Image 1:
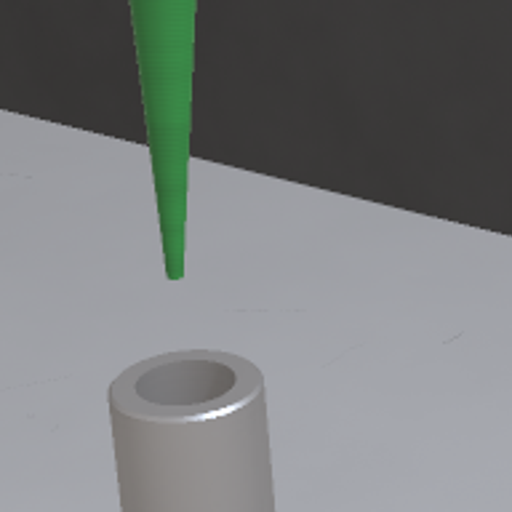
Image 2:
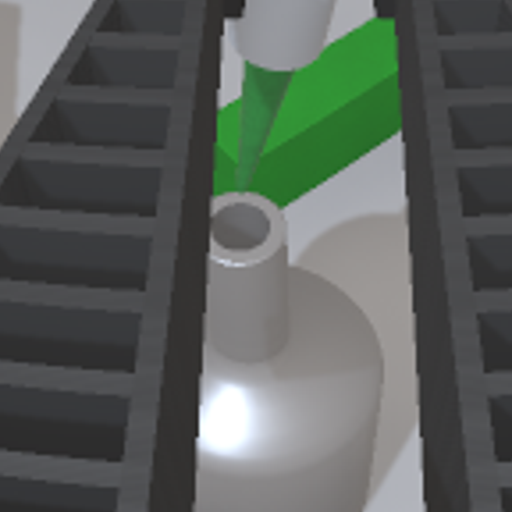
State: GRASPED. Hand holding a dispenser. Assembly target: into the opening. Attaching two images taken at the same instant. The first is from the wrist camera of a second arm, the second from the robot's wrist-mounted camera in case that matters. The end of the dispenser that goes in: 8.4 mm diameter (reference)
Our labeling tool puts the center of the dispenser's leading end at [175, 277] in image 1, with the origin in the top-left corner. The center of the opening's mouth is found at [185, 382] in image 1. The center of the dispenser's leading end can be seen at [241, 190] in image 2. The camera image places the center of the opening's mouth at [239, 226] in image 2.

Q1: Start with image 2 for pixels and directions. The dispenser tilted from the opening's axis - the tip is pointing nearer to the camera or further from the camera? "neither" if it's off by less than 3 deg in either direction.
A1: neither

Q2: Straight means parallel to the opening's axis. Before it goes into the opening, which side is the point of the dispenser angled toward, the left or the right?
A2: It's angled toward the left.

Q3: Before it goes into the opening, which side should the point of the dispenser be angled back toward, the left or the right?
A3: It should be angled back toward the right.
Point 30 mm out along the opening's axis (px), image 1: [157, 102]
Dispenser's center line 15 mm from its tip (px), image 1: [168, 129]
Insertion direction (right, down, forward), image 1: [0.07, 0.93, 0.36]
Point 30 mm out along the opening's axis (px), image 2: [231, 123]
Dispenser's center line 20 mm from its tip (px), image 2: [257, 120]
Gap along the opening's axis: 11.3 mm
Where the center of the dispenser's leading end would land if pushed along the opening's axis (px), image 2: [244, 225]
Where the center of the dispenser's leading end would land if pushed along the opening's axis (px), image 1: [185, 379]

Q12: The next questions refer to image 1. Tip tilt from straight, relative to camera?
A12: 9° toward the camera.

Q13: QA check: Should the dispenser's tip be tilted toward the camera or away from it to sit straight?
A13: The tip should be tilted 9° away from the camera.
